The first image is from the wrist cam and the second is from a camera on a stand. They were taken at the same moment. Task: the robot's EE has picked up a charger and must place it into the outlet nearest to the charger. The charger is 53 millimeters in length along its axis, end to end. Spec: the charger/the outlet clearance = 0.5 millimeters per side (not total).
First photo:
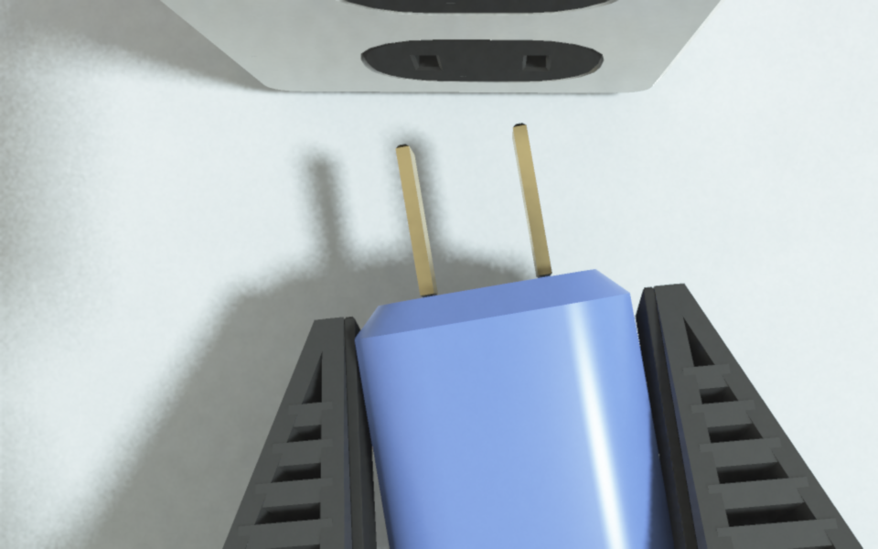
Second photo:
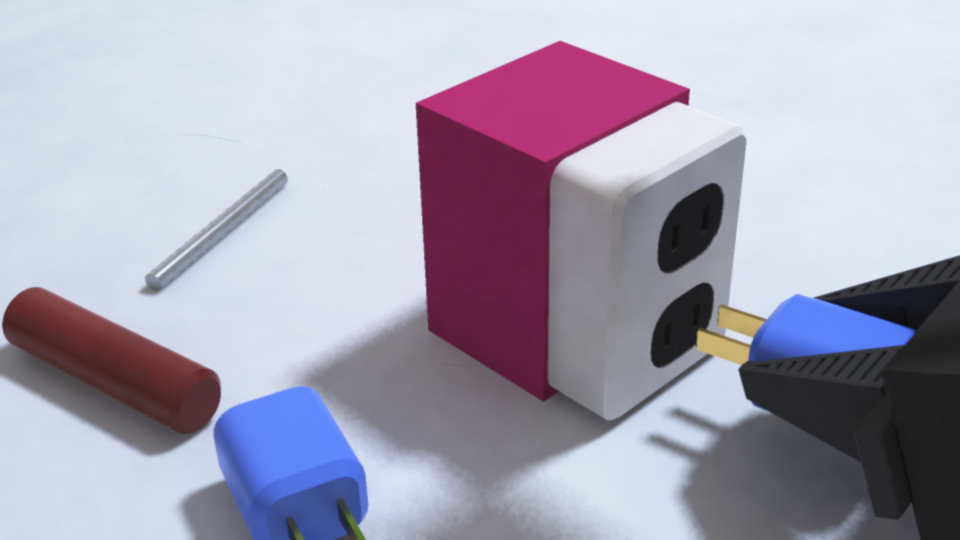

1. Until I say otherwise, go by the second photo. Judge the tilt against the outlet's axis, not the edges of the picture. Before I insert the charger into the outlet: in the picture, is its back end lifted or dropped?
Lifted
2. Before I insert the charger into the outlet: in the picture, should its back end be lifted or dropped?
Dropped
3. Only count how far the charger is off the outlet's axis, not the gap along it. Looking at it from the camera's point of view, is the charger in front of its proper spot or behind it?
front
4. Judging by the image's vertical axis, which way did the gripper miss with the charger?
Up
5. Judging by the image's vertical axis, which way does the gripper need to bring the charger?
Down
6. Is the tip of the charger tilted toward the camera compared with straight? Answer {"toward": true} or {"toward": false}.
{"toward": true}
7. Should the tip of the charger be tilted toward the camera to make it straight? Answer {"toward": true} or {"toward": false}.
{"toward": false}
